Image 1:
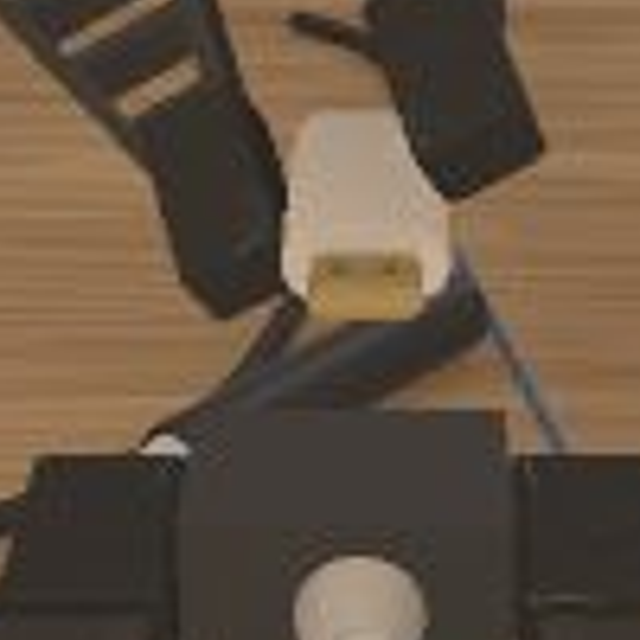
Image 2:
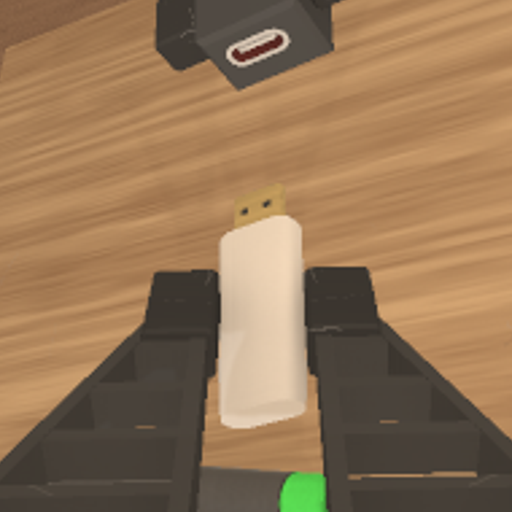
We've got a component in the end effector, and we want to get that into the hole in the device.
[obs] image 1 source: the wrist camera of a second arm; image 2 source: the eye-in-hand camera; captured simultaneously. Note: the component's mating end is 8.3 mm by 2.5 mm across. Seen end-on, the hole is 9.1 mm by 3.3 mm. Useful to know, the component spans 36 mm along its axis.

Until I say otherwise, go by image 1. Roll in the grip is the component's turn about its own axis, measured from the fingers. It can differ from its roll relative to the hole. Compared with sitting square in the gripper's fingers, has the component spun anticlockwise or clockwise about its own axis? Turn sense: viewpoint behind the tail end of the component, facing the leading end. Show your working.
Across its leading end, its midline runs from (307, 303) to (423, 303)
Square in the fingers, that would run from (315, 329) to (416, 277)
So it's rolled about 29° anticlockwise
Answer: Anticlockwise
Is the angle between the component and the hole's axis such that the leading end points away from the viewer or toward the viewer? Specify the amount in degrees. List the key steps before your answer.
Leading end at (365, 303)
30 mm back along its center line: (367, 165)
If it were straight, that would be at (368, 165)
The difference has a component of 0.0 px toward the viewer
At about 11.79 px/mm, that's 0.0 / 11.79 = 0.0 mm
Its tail end leans asin(0.0 / 30) = 0° that way
Answer: 0°
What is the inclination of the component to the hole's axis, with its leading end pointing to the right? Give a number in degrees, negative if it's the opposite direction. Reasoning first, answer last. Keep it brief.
Leading end at (365, 303)
30 mm back along its center line: (367, 165)
If it were straight, that would be at (368, 165)
The difference has a component of 0.7 px to the left
At about 12.28 px/mm, that's 0.7 / 12.28 = 0.1 mm
Its tail end leans asin(0.1 / 30) = 0° that way
Answer: 0
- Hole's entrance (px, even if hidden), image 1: (362, 485)
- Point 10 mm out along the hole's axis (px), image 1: (363, 416)
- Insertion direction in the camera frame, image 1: [0.00, 0.47, -0.88]
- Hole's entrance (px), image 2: (257, 47)
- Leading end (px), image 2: (259, 193)
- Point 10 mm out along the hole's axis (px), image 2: (258, 95)
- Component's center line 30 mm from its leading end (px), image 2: (262, 376)
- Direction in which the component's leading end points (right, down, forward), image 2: [-0.02, -0.88, 0.48]
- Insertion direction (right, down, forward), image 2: [-0.02, -0.88, 0.48]
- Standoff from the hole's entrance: 29.1 mm
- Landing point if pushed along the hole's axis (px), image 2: (257, 47)
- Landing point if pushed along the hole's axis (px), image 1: (362, 485)
